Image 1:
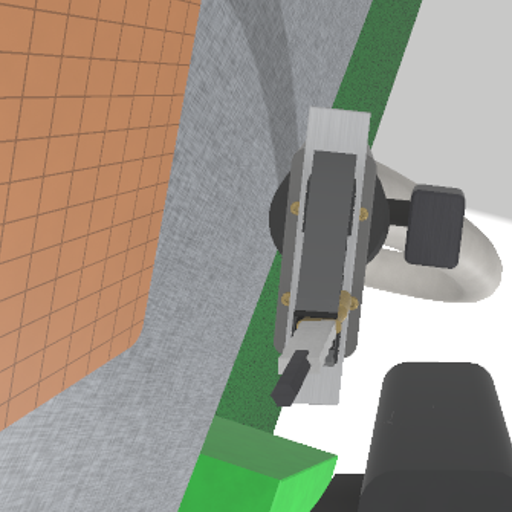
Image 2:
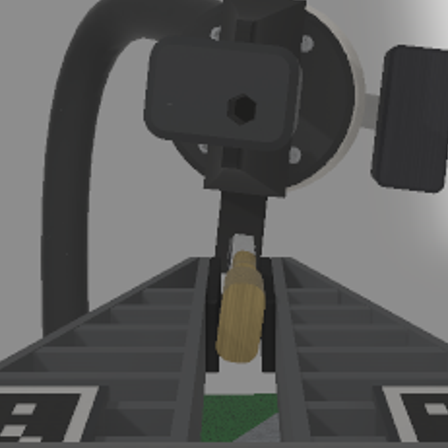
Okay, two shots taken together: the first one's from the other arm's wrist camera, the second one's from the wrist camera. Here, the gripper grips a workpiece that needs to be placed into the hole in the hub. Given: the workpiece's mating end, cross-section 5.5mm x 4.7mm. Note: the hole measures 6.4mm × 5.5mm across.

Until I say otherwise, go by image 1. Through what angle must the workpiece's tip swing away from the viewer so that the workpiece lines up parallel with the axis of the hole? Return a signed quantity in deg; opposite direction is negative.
-5
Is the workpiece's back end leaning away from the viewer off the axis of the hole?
no
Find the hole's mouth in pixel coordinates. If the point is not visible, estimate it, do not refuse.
(423, 414)
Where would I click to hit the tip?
(283, 395)
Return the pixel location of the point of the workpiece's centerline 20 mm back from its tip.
(305, 354)
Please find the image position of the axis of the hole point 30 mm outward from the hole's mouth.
(423, 362)
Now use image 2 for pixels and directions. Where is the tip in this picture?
(240, 246)
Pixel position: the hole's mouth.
(241, 109)
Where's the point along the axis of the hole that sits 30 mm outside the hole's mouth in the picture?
(226, 112)
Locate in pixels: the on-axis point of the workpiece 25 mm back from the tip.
(240, 271)
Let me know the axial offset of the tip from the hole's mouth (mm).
1 mm
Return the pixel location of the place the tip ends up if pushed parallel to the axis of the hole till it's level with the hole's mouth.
(241, 245)
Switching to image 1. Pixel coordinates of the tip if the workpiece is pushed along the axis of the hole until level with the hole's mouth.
(281, 398)
